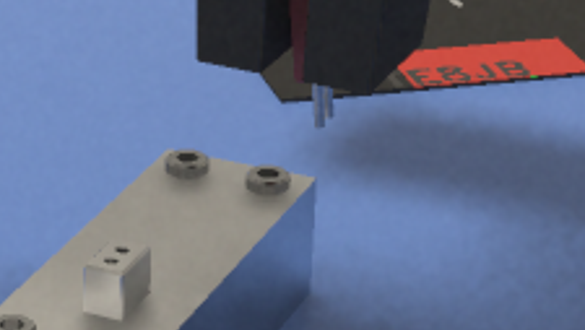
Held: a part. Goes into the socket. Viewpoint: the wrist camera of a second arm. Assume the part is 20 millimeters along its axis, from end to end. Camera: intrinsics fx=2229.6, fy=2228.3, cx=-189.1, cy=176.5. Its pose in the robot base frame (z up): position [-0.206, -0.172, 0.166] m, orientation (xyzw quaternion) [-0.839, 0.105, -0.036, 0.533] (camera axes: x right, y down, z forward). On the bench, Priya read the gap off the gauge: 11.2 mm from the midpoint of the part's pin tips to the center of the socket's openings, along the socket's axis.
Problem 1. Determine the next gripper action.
Swing the part's top 6° to the right, pivoting on its tip. Shift the part 26.9 mm to the left and 20.2 mm toward the viewer. Then slide it straight in.
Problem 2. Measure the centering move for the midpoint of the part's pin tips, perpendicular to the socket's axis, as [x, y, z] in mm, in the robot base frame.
[-32.6, -8.3, 0.0]
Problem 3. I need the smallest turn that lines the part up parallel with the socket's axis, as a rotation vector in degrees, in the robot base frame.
[4, 4, 0]
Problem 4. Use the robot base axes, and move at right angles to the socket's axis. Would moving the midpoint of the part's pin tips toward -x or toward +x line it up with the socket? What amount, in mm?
-x, 32.6 mm
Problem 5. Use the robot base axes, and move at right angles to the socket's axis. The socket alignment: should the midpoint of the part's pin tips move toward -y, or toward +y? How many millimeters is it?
-y, 8.3 mm
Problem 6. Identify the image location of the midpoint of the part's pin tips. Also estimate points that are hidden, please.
x=324, y=121
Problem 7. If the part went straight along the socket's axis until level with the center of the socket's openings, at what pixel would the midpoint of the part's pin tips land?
x=320, y=195
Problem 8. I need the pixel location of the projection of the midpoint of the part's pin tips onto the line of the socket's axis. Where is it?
x=118, y=178
